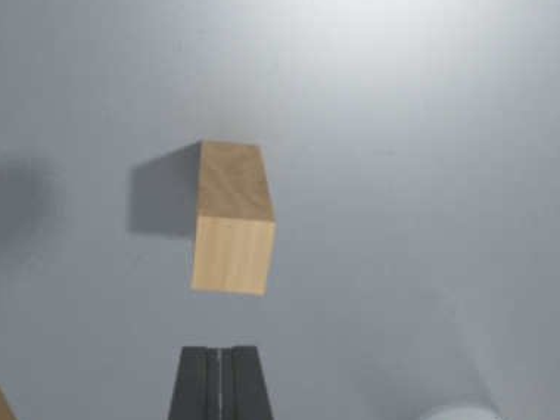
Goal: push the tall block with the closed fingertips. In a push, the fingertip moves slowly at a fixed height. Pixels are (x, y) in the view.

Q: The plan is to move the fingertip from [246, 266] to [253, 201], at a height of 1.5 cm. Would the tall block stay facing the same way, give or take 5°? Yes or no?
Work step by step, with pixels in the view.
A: In the view, it goes mostly up.
The center of mass is at [229, 208]. Projected to the push's height, it's at [227, 183].
The push's line passes right of the center of mass.
Pushing up, right of the center of mass, turns it counterclockwise.
Answer: No
